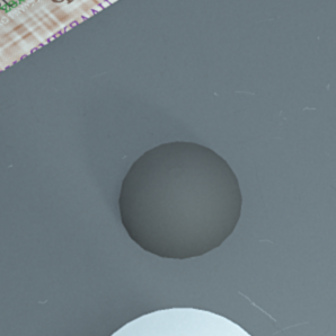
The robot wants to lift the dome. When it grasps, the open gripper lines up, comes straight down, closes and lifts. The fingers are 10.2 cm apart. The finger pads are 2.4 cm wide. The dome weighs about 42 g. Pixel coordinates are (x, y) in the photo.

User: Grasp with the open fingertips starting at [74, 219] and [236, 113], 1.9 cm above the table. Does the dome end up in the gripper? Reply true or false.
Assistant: false
